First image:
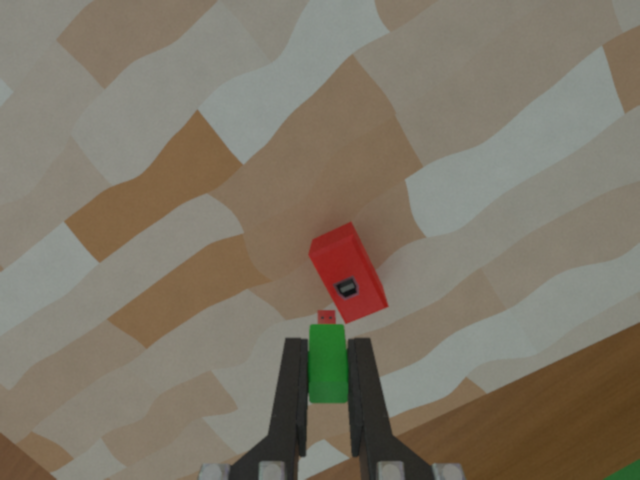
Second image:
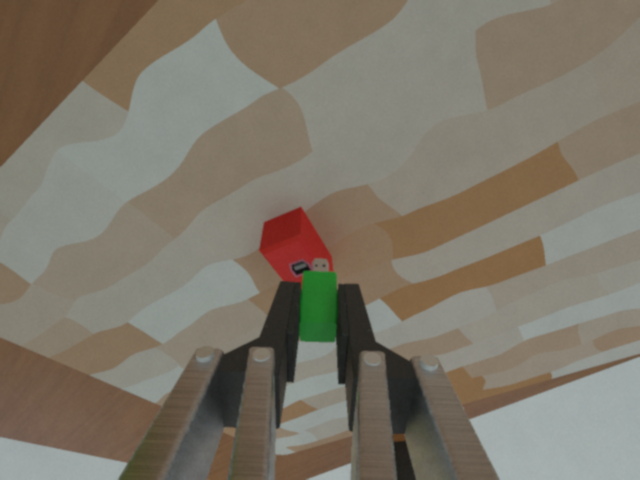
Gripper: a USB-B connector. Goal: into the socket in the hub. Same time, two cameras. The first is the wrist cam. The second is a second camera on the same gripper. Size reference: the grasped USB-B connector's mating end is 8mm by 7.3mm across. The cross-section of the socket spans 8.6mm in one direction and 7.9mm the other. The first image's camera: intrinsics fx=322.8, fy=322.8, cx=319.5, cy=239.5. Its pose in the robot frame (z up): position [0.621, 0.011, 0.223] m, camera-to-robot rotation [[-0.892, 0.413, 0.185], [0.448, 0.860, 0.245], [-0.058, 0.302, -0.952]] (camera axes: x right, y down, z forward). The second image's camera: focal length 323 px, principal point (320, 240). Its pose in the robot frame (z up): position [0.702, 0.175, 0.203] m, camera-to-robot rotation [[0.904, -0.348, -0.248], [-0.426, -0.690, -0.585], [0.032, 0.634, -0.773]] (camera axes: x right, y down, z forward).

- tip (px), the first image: (326, 316)
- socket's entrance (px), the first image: (347, 288)
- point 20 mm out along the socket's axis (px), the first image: (348, 310)
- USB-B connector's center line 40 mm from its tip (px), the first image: (328, 389)
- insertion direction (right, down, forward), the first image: [0.06, -0.30, 0.95]
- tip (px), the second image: (320, 264)
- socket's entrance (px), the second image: (300, 267)
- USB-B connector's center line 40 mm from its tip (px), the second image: (317, 329)
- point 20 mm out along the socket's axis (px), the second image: (299, 298)
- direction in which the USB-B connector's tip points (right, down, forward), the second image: [0.02, -0.53, 0.85]
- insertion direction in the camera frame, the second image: [-0.03, -0.63, 0.77]
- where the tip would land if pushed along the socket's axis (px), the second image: (319, 253)
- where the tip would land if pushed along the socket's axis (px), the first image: (326, 307)
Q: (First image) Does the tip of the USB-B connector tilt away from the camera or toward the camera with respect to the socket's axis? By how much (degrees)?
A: toward, 7°
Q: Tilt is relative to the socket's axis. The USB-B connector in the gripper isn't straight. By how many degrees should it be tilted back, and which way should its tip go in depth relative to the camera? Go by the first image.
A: 7°, tip away from the camera
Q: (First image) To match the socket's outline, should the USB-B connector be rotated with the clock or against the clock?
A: against
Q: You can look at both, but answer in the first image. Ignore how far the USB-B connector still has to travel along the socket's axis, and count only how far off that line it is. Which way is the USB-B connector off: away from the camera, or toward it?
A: away
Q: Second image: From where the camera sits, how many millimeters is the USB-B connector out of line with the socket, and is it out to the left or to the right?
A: 10 mm, to the right
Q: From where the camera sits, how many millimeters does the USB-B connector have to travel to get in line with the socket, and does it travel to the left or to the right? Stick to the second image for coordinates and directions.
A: 10 mm, to the left
